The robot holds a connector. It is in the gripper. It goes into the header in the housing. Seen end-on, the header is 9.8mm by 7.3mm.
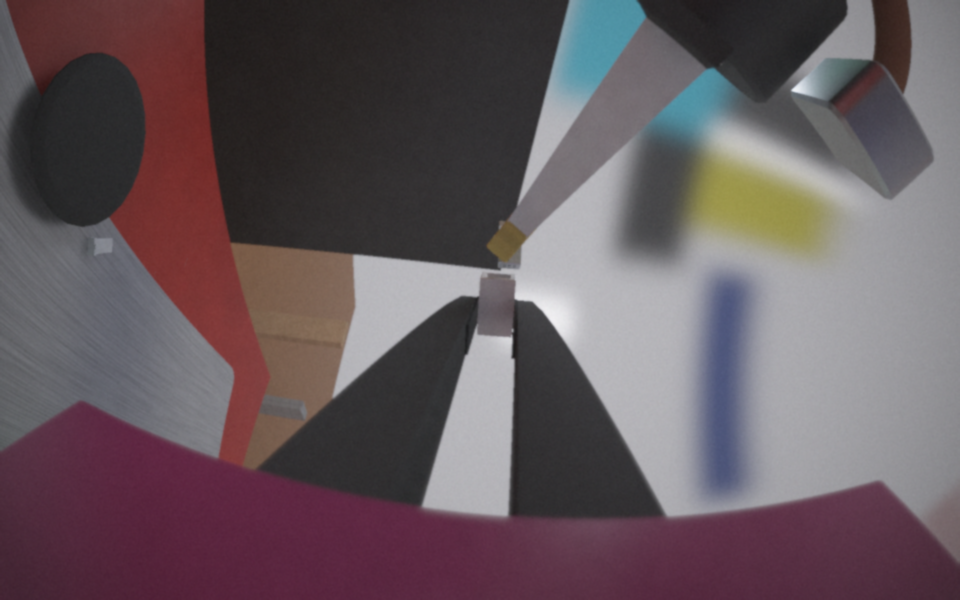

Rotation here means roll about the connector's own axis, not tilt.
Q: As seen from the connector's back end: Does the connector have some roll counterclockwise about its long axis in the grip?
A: Yes

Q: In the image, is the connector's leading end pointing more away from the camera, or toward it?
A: Toward

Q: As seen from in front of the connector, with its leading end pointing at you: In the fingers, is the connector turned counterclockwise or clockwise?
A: Clockwise

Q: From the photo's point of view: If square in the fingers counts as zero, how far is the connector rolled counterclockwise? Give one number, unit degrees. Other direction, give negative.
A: -31.9
